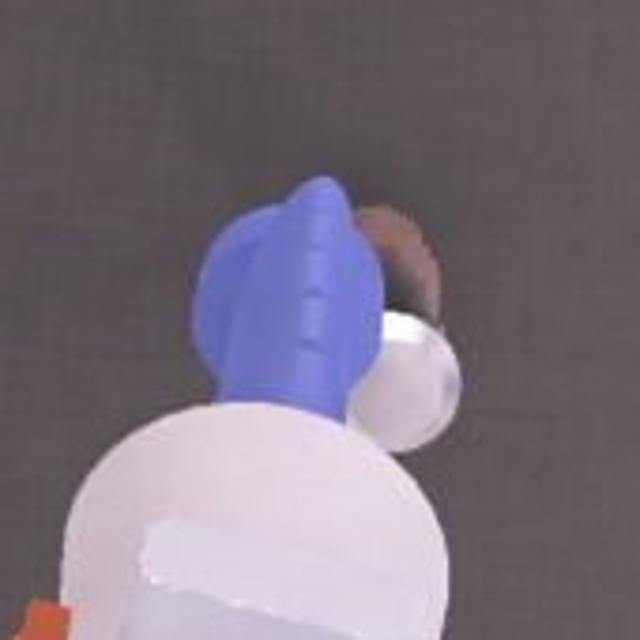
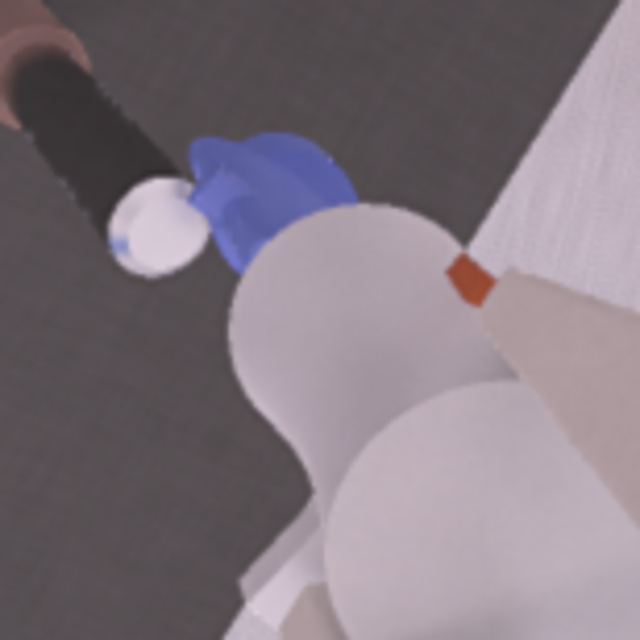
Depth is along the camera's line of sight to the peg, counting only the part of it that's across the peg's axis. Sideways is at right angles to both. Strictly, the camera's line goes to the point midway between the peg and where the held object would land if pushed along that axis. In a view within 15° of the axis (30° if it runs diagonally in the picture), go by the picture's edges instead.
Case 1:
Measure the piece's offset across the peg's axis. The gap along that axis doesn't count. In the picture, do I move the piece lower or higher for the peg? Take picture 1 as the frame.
Move it lower in the picture.

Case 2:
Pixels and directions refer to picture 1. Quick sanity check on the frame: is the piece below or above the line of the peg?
Above

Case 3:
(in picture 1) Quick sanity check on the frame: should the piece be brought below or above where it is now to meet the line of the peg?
Below

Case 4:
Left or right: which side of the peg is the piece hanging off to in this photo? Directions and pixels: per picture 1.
left

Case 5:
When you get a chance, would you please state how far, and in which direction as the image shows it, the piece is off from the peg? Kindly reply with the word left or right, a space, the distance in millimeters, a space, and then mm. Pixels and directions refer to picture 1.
left 10.4 mm

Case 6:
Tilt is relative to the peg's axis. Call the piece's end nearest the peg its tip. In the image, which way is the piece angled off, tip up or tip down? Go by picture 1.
Tip up

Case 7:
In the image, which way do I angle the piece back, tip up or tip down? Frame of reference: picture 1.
Tip down

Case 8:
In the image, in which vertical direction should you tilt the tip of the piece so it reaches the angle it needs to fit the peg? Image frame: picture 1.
Down
